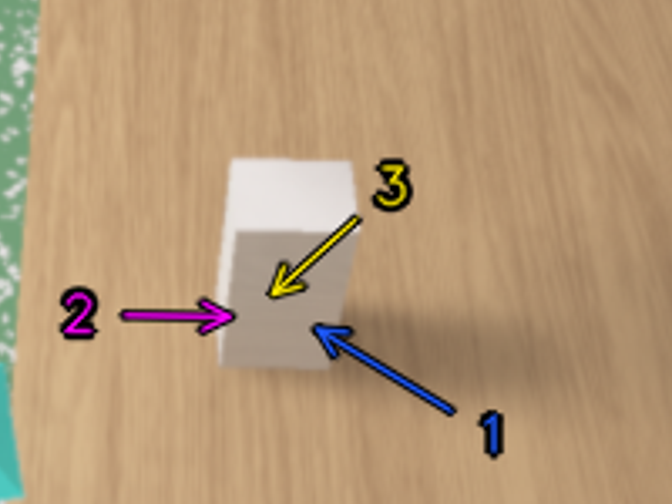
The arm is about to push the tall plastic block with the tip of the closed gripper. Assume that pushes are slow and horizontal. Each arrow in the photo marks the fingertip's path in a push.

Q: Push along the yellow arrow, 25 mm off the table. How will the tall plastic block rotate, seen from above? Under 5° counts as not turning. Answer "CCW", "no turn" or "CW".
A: CW
